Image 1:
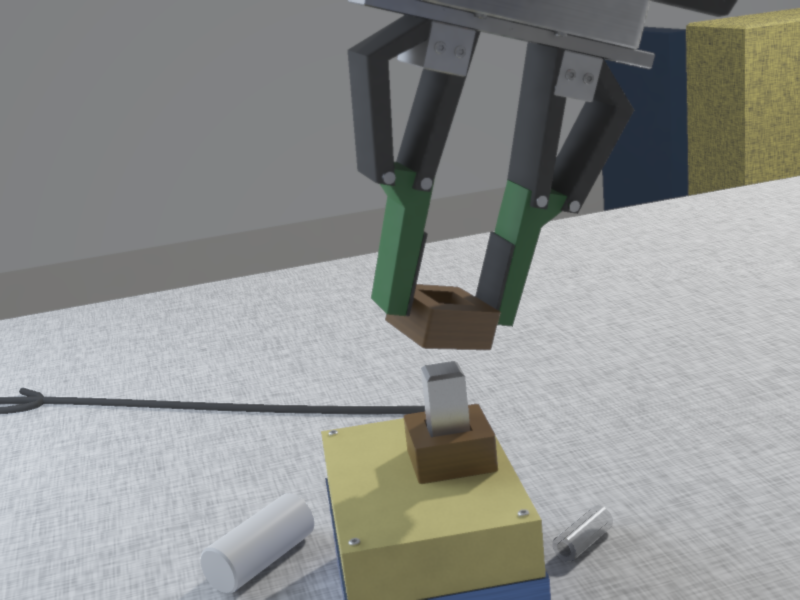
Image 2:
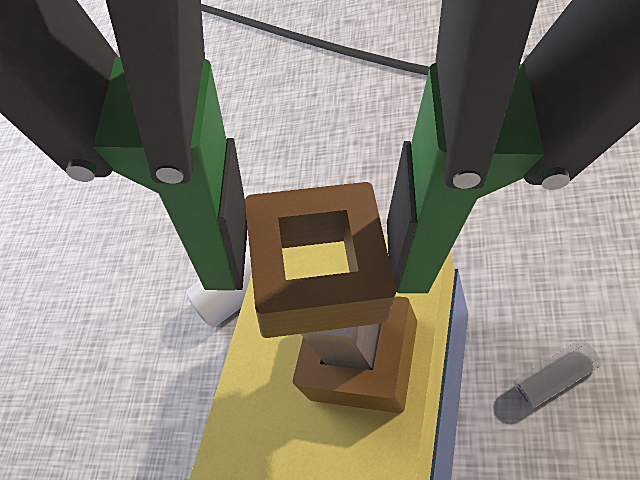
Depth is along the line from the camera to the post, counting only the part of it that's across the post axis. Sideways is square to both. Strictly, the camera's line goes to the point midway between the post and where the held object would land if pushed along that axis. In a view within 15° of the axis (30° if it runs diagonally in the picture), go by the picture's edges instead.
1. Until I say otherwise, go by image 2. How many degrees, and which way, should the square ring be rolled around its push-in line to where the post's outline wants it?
20° clockwise.
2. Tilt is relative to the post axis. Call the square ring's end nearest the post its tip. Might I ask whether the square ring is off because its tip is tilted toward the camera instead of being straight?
No
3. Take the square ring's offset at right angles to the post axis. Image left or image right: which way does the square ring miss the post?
Image right
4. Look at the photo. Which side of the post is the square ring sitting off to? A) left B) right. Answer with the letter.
B
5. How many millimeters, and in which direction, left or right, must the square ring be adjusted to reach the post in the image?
2.4 mm, left
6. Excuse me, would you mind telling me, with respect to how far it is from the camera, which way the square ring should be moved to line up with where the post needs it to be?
Nearer the camera
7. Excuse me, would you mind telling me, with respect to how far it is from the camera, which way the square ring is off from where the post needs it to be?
Too far from the camera
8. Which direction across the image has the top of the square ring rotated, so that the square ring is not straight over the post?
Right
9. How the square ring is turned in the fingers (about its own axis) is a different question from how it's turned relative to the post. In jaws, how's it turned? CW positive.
-9°
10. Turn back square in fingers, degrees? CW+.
+9°
